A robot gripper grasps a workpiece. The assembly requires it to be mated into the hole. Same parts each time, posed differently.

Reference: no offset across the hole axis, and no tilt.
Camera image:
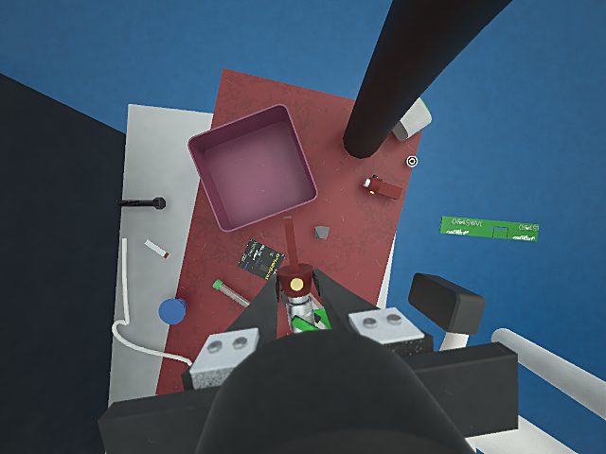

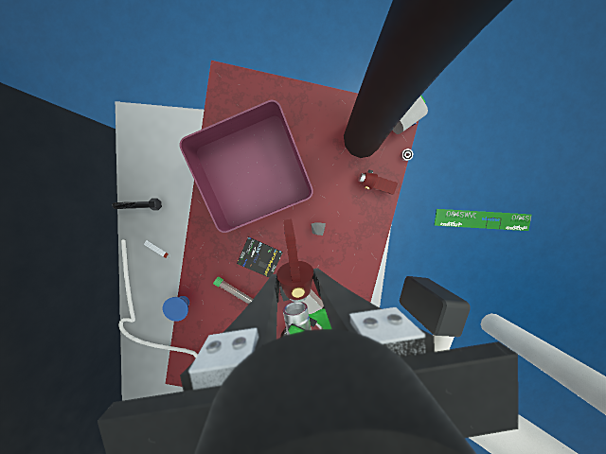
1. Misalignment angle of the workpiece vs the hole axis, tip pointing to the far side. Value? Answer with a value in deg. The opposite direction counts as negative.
18

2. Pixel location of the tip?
[298, 295]

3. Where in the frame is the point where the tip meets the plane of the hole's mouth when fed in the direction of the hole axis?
[300, 307]

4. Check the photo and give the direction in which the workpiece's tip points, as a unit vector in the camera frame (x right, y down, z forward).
[0.11, 0.87, 0.48]

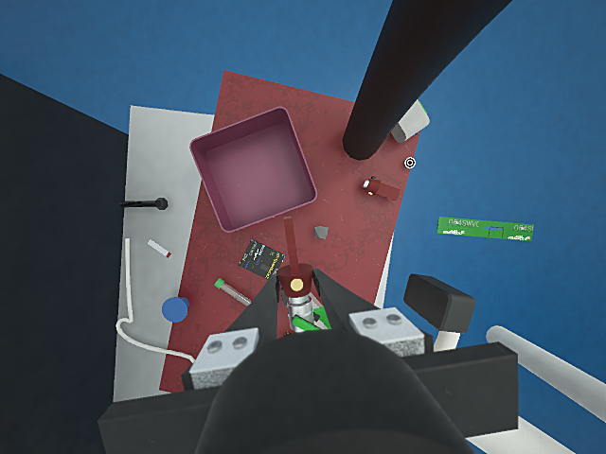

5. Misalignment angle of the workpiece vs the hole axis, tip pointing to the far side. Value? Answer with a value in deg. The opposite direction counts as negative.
0

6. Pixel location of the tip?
[298, 299]

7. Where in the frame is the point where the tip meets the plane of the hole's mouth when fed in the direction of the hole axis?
[299, 304]

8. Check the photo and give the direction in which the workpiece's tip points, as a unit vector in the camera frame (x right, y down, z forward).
[0.13, 0.98, 0.13]

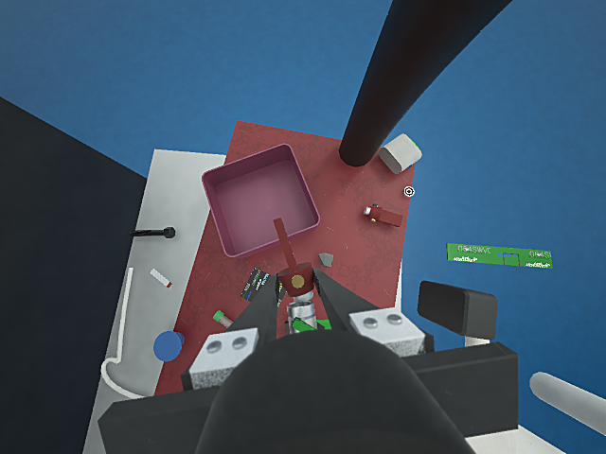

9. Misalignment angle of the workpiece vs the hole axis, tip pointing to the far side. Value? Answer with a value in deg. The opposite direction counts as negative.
7

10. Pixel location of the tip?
[304, 298]

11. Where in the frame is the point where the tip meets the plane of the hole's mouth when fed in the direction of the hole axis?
[304, 301]

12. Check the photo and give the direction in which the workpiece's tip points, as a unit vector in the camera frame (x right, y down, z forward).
[0.32, 0.95, 0.01]

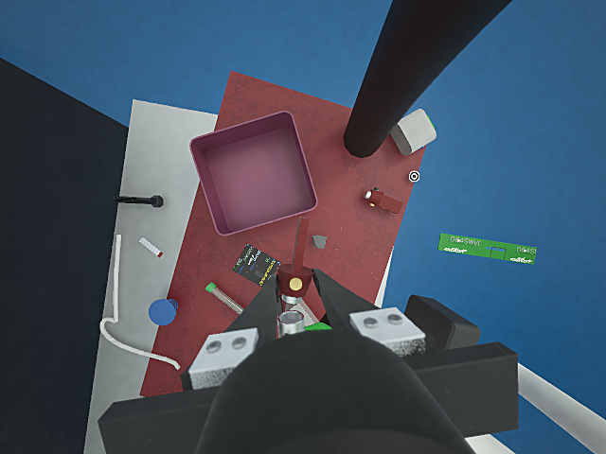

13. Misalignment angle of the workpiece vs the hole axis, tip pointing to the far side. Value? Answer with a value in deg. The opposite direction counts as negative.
-1

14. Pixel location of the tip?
[291, 299]

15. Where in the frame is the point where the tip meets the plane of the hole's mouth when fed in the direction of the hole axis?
[292, 313]

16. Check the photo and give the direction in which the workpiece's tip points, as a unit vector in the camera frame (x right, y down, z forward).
[-0.15, 0.99, 0.08]

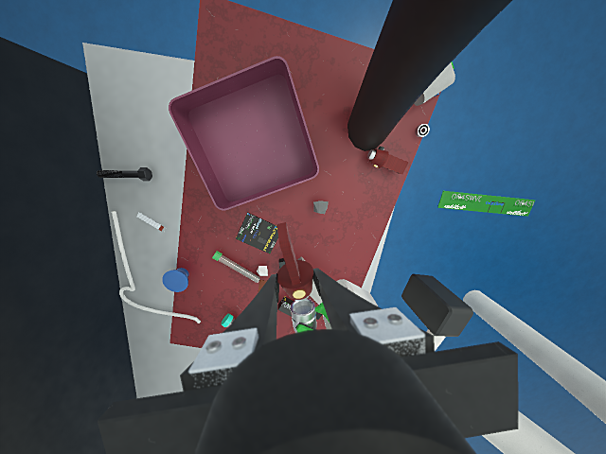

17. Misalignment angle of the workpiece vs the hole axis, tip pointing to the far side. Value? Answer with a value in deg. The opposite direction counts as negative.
12

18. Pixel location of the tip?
[300, 293]

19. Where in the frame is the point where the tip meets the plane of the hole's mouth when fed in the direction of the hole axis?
[302, 304]

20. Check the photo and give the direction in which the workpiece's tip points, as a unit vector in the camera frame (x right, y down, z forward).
[0.20, 0.80, 0.56]

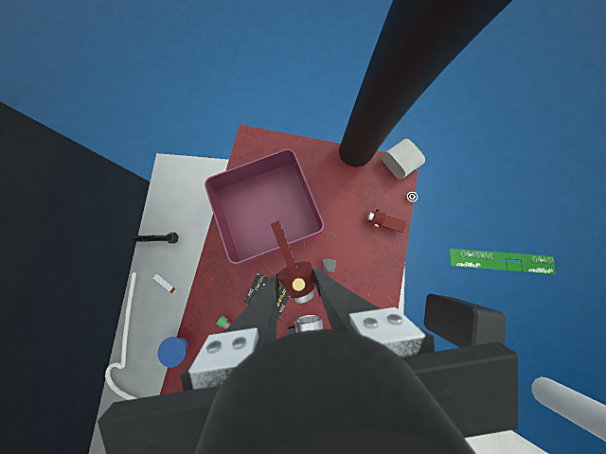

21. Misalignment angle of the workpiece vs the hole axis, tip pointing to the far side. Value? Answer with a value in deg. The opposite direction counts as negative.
14

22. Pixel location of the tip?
[304, 297]

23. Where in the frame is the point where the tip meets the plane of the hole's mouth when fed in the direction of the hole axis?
[307, 316]

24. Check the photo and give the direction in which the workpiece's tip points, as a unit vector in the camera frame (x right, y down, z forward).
[0.35, 0.93, 0.14]

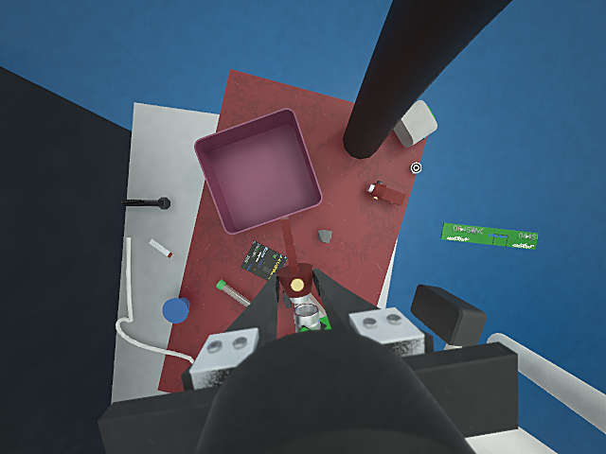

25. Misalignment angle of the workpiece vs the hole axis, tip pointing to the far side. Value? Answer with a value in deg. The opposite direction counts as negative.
0

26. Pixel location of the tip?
[300, 298]

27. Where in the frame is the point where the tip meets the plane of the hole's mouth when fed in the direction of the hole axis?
[301, 312]

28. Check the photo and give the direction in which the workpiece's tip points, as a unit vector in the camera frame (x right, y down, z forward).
[0.19, 0.97, 0.14]
